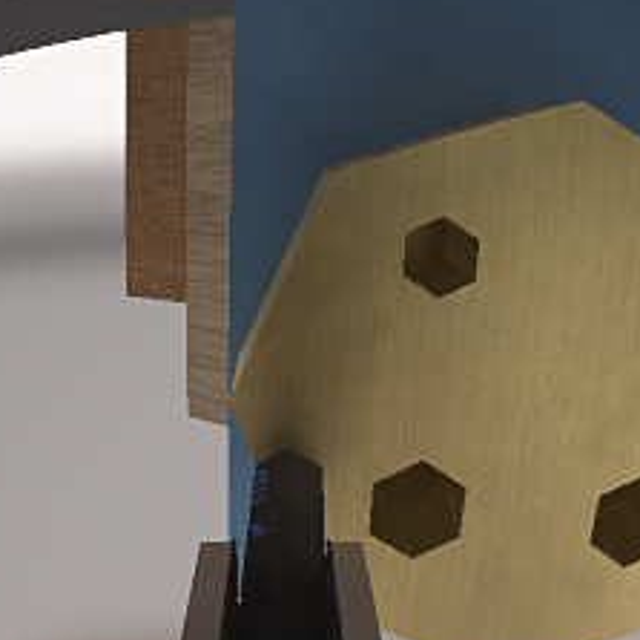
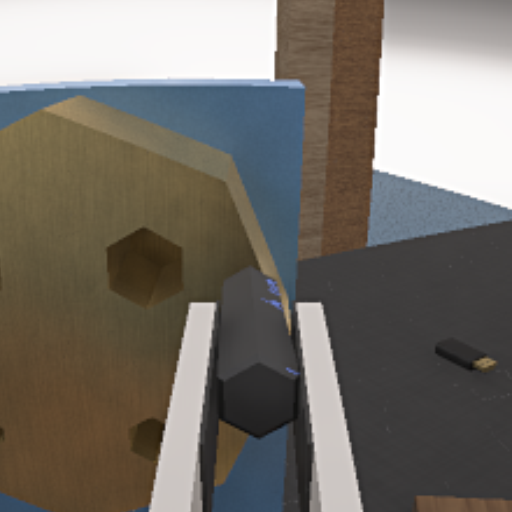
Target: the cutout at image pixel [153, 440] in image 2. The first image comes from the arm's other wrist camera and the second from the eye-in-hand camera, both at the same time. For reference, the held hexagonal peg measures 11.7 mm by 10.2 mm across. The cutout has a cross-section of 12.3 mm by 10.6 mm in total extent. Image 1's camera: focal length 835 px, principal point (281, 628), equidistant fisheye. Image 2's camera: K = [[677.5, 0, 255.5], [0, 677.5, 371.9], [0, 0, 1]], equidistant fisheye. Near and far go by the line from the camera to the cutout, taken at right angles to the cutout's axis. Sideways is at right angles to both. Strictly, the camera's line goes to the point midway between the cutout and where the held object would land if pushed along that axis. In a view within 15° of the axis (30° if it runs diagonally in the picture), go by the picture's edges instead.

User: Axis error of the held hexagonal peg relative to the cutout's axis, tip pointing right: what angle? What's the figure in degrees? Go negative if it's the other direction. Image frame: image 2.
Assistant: 0

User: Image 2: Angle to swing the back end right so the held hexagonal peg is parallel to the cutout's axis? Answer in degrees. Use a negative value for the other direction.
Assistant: 0

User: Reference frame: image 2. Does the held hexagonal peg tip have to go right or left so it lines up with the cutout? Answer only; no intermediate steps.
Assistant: Left

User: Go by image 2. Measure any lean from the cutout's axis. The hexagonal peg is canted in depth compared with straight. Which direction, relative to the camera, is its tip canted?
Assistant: Away from the camera

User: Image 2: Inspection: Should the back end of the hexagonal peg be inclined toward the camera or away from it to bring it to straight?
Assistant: The back end should be inclined 7° away from the camera.

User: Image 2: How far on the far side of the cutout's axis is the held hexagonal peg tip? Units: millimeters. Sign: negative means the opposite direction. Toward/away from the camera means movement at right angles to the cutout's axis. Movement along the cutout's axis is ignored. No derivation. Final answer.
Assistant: -37.8

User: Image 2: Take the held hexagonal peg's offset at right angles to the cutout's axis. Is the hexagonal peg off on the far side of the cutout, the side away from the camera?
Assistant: No

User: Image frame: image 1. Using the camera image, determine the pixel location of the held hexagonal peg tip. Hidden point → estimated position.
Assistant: (289, 480)

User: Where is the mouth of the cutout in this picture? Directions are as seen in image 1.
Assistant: (441, 257)

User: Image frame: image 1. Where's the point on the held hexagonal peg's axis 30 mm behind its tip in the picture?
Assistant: (283, 599)

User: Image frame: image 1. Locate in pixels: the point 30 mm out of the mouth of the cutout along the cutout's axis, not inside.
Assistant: (490, 291)

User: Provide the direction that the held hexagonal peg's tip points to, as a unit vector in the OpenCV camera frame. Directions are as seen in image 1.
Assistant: [0.03, -0.63, 0.78]

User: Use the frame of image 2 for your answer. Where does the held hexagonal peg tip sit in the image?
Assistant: (249, 294)

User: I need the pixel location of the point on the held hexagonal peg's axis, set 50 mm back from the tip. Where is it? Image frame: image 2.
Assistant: (258, 396)

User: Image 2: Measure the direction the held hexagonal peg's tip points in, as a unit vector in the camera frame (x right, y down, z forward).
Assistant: [-0.03, -0.36, 0.93]

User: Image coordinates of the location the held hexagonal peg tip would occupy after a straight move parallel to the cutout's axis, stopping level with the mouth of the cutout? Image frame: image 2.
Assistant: (249, 293)

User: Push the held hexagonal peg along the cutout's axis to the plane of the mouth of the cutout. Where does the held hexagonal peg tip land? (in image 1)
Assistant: (289, 479)
